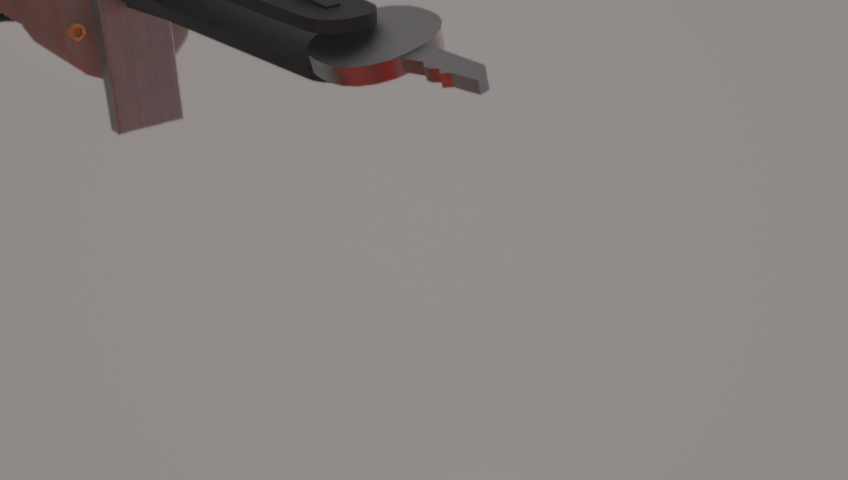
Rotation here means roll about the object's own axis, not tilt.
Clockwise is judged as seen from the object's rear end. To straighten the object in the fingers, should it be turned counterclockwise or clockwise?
counterclockwise

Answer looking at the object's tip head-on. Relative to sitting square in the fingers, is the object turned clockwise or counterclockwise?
counterclockwise

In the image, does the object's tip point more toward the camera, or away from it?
toward

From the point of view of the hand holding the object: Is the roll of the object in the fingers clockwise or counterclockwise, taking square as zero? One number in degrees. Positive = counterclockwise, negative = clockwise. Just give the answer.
-13
